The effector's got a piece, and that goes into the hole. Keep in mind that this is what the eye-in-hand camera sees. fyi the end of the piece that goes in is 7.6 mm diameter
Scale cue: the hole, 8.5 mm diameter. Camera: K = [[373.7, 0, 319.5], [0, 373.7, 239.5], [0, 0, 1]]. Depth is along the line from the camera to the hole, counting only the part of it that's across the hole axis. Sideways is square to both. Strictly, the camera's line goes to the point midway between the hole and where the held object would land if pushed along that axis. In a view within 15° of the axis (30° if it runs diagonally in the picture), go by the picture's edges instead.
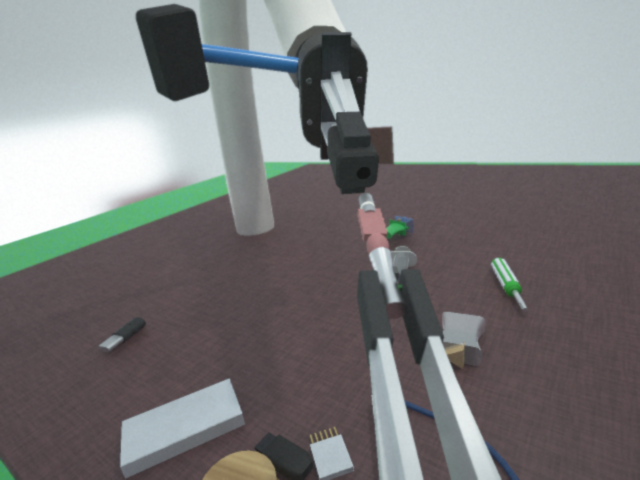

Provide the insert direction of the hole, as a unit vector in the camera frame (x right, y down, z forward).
[-0.11, -0.62, 0.78]

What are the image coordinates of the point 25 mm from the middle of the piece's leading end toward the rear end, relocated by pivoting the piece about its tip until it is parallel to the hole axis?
x=375, y=225

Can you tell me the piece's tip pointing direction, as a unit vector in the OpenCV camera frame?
[-0.05, -0.63, 0.78]

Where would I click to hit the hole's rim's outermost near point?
x=361, y=167

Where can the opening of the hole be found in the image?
x=363, y=173

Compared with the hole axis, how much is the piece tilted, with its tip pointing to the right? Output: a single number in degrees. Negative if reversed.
3

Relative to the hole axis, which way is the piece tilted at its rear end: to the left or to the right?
Left

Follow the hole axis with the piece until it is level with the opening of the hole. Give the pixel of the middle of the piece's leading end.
x=356, y=175

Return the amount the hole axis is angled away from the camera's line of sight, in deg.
31

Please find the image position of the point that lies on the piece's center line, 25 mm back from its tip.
x=372, y=225

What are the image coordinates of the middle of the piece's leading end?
x=365, y=198

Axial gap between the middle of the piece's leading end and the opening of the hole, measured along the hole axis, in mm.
26.5 mm

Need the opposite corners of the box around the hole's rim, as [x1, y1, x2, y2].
[357, 167, 370, 179]
